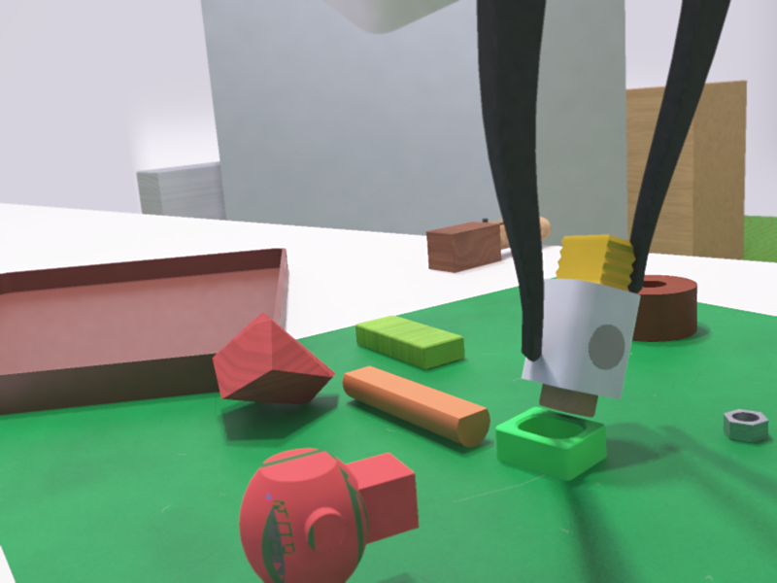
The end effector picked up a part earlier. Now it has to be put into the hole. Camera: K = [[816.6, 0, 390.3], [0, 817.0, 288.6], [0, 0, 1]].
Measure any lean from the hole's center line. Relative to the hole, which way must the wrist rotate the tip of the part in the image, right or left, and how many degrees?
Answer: Right, 12.6 degrees
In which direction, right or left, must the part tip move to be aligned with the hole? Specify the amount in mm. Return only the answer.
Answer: 4 mm left
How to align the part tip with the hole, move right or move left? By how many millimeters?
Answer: 4 mm left
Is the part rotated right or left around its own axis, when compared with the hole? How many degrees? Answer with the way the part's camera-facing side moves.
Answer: 20.1° left
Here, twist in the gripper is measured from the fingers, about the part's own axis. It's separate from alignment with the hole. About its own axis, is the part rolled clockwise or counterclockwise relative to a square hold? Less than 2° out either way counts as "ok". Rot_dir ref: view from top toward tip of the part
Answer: Counterclockwise
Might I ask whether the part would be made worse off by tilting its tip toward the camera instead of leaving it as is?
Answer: Yes
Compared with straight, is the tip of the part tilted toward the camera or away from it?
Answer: The tip is tilted 18.7° toward the camera.
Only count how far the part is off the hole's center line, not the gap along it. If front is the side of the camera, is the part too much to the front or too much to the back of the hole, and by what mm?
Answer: Too much to the back, 4 mm.
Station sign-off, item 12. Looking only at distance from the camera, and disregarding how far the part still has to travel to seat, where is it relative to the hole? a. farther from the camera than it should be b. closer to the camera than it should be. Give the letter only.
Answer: a
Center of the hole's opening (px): [550, 425]
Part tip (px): [565, 411]
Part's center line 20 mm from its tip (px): [580, 335]
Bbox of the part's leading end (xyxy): [540, 405, 592, 417]
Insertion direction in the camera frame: [0.07, 0.97, 0.22]
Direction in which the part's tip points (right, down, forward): [-0.20, 0.98, -0.05]
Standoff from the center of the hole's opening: 2 mm
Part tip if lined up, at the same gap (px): [549, 416]
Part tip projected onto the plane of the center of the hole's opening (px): [566, 420]
